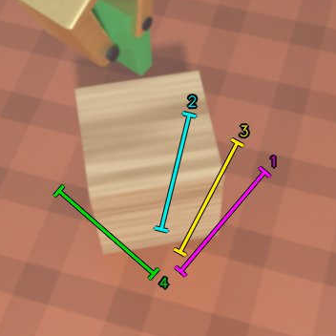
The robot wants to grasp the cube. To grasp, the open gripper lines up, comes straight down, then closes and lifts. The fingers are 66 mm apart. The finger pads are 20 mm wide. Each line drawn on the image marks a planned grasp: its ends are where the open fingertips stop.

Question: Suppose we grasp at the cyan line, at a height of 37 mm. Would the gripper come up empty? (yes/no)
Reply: yes
